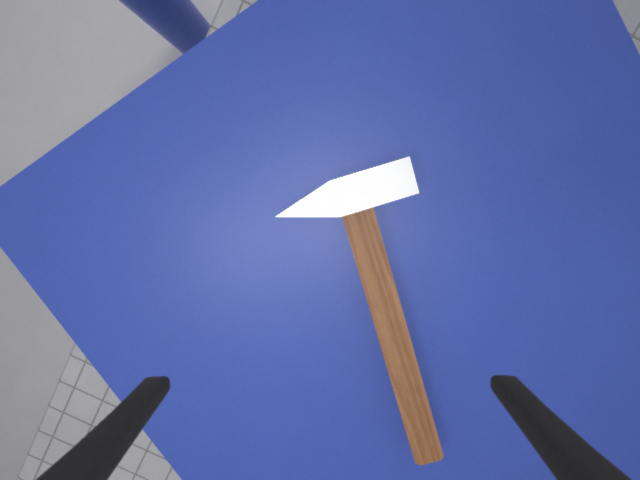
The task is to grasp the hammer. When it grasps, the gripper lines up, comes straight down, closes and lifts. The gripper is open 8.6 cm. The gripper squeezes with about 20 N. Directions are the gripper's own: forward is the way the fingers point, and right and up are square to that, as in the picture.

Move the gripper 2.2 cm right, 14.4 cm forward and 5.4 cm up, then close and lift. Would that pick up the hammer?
No.

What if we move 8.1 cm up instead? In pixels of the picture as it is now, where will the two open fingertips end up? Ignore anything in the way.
(144, 68) and (510, 61)

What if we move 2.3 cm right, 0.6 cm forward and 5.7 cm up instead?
(250, 168) and (582, 163)

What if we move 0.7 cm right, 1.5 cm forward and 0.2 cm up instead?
(209, 353) and (492, 352)

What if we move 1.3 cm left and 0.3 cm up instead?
(123, 372) and (443, 371)

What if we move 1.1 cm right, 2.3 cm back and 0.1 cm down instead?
(179, 444) and (584, 444)
